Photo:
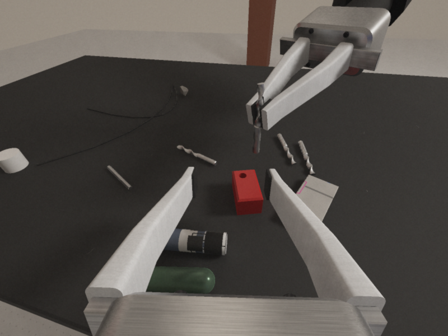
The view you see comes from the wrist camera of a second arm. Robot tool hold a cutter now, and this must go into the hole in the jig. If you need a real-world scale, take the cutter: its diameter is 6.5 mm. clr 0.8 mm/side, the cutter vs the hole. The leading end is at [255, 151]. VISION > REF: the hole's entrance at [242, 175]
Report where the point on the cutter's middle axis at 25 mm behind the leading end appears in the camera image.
[257, 129]
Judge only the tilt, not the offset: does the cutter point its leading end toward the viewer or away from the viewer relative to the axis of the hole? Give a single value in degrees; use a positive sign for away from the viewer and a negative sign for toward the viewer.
2.2
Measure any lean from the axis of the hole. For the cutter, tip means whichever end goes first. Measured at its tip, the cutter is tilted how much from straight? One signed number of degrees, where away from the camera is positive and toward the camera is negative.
+2.2°
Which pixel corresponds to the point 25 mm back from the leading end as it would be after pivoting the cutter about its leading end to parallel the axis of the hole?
[257, 129]
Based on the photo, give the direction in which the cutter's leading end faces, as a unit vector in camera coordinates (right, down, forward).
[0.04, 0.73, 0.68]
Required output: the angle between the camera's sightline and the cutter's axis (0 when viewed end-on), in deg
51.0°
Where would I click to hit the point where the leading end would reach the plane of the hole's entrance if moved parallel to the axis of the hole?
[253, 176]
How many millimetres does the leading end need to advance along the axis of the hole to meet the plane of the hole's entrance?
31.6 mm
